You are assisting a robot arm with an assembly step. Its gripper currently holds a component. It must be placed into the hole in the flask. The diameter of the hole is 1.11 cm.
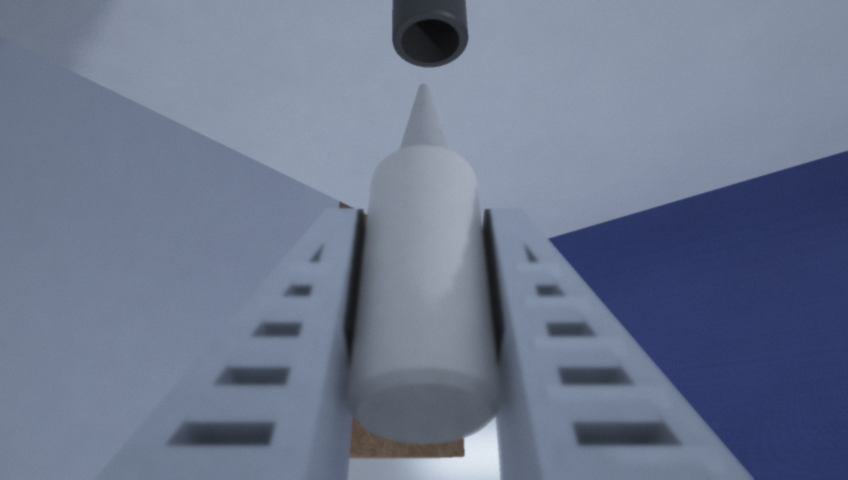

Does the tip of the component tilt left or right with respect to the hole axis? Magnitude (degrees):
right, 1°

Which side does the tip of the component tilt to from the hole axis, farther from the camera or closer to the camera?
farther

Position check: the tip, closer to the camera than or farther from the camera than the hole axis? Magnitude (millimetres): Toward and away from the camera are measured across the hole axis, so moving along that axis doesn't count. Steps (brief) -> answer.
Tip at (423, 88), hole at (430, 42)
Gap along the axis ≈ 10.8 mm
Pushed straight in, it lands at (422, 43)
Its miss has a component of 0.9 px farther from the camera
Scale that way ≈ 3.96 px/mm
Offset = 0.9 / 3.96 = 0.2 mm
=> farther, 0.2 mm
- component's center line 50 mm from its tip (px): (423, 315)
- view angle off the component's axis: 30°
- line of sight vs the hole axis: 45°
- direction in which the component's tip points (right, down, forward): [0.00, -0.72, 0.69]
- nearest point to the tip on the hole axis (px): (432, 87)
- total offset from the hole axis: 1.5 mm
